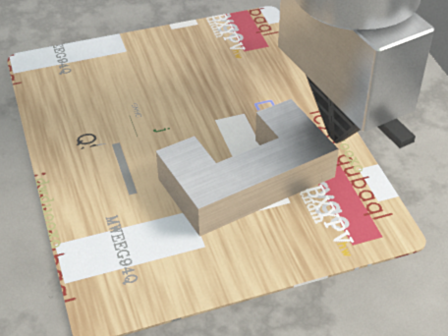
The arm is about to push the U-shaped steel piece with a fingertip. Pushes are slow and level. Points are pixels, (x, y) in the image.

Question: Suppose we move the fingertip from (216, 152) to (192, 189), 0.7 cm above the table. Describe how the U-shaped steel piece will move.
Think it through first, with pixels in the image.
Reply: In the image, it goes mostly down.
The center of mass is at (250, 168). Projected to the push's height, it's at (250, 174).
The push's line passes left of the center of mass.
Pushing down, left of the center of mass, turns it counterclockwise.
Answer: It slides, and turns counterclockwise by about 15° (seen from above).
